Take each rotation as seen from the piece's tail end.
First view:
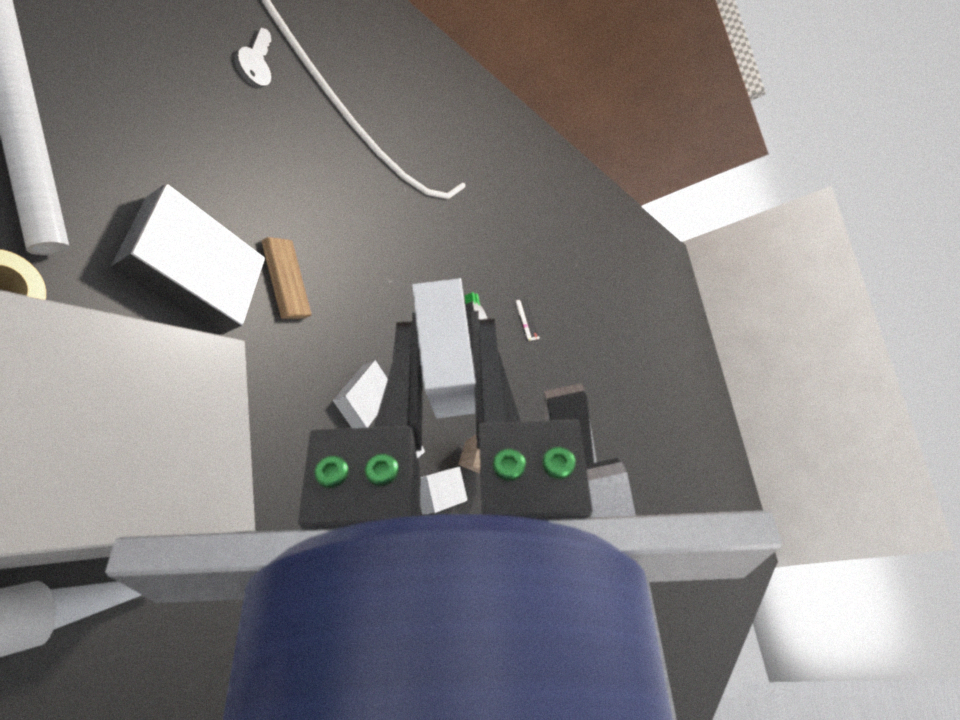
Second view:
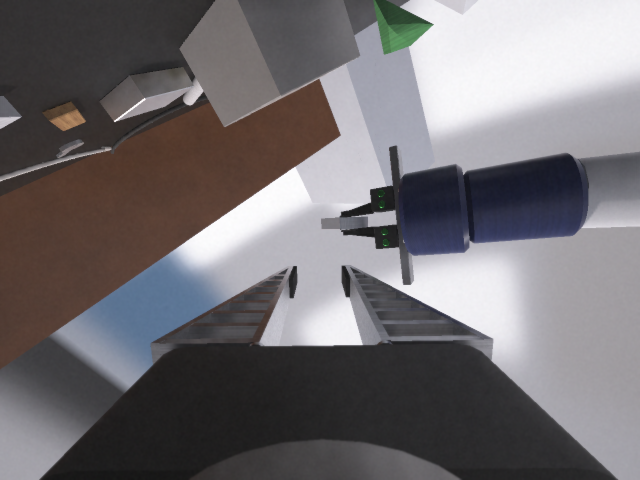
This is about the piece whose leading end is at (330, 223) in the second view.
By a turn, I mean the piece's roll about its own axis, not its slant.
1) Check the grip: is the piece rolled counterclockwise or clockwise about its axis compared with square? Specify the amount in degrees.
5 degrees counterclockwise
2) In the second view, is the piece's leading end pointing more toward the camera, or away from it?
toward
